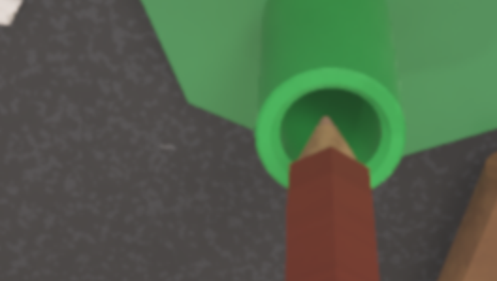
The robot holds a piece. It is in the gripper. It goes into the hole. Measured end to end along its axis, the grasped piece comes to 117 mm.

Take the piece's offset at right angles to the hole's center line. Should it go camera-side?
No.
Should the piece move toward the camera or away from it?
away
